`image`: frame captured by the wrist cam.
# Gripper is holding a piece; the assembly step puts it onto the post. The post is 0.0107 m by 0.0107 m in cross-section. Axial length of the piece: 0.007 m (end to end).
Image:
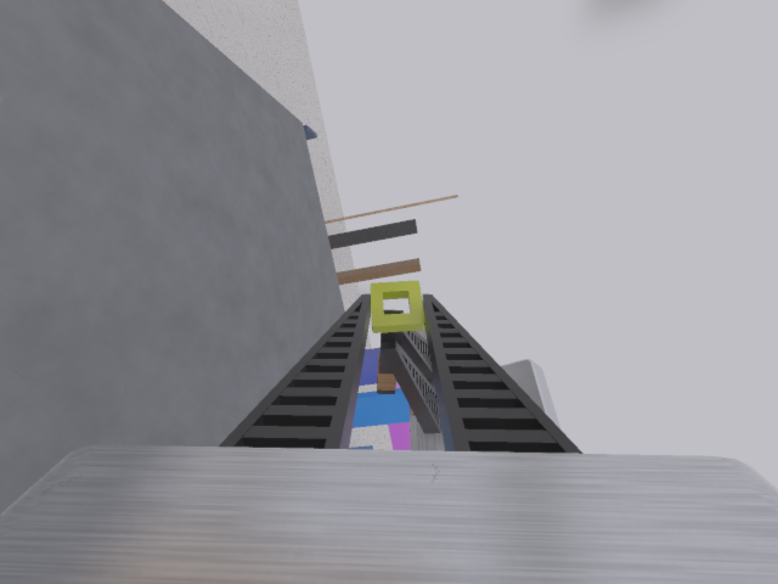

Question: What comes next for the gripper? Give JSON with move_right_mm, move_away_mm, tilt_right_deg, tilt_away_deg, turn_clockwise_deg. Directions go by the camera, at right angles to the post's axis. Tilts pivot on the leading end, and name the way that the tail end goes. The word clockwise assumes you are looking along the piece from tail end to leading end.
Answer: {"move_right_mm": -1.4, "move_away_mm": -0.5, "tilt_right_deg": 4, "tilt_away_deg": 2, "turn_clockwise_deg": 4}
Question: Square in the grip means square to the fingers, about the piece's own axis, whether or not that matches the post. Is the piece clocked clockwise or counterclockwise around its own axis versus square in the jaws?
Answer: Counterclockwise
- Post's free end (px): (392, 318)
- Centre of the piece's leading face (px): (396, 309)
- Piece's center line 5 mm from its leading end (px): (396, 304)
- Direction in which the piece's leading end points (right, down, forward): [0.03, 0.57, 0.82]
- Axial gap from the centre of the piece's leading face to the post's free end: 7 mm
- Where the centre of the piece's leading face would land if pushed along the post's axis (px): (395, 317)
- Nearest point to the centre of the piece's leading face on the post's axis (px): (393, 310)
